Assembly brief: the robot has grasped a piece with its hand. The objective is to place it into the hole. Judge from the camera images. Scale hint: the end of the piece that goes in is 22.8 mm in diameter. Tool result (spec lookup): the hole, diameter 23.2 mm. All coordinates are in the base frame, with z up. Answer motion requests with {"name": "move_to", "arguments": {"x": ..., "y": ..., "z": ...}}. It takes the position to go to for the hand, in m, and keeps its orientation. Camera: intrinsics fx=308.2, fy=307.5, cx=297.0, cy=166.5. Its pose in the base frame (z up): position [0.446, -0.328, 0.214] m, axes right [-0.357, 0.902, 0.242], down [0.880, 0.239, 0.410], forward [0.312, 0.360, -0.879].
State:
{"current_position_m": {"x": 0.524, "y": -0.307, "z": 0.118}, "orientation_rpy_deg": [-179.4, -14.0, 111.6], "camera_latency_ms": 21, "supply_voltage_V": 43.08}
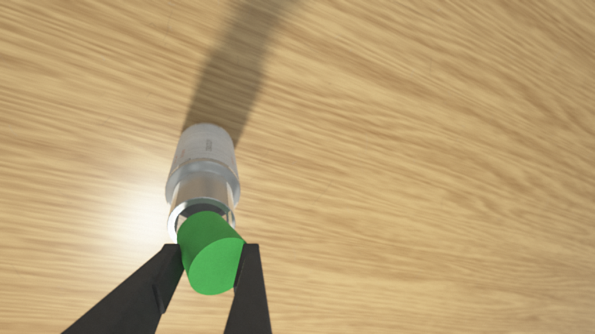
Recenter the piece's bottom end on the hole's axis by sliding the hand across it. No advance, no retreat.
{"name": "move_to", "arguments": {"x": 0.524, "y": -0.307, "z": 0.118}}
